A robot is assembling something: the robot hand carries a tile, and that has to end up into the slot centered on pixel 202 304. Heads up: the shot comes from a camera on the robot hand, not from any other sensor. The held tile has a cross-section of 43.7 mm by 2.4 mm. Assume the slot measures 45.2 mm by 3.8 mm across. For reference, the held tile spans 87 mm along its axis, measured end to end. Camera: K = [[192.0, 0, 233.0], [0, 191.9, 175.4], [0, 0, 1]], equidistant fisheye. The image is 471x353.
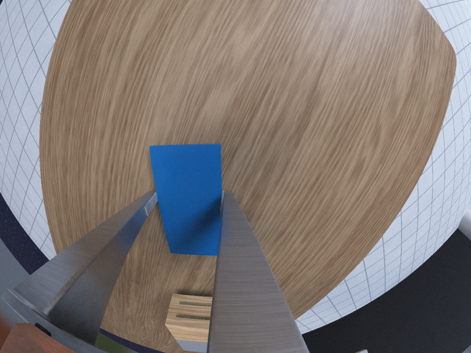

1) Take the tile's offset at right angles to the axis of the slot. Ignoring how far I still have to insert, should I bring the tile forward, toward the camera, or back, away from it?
I should bring it forward.
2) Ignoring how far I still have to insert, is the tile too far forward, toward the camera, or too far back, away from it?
It's too far back.
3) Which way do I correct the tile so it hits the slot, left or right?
left
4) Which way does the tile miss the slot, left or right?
right
